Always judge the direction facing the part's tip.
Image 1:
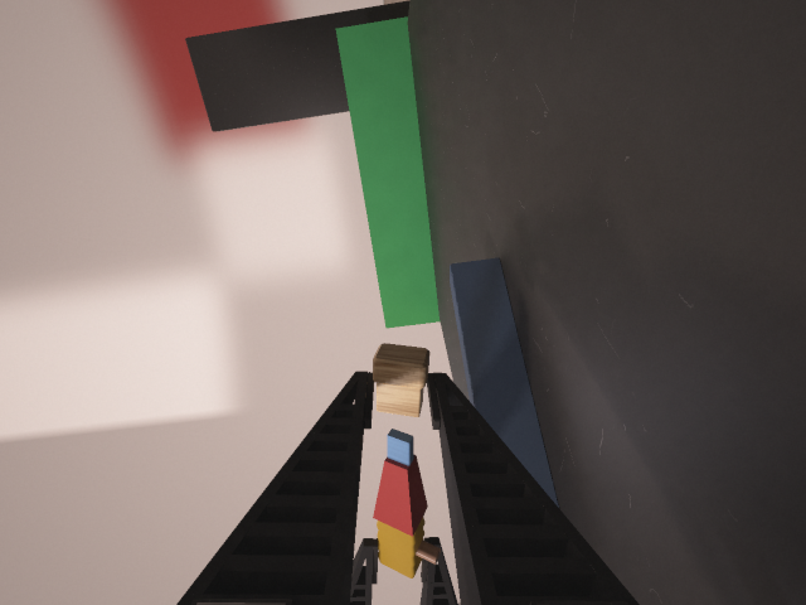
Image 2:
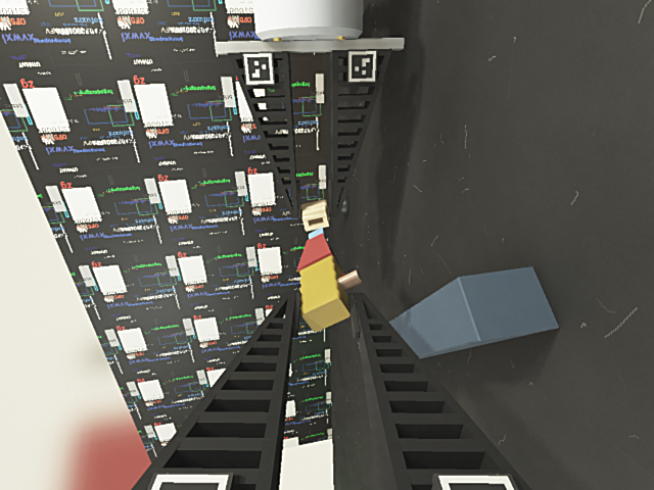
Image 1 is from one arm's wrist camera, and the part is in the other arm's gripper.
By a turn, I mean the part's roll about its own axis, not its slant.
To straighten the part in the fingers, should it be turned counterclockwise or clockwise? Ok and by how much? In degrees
30° counterclockwise

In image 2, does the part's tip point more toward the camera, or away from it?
Away

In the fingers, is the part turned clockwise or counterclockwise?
Clockwise
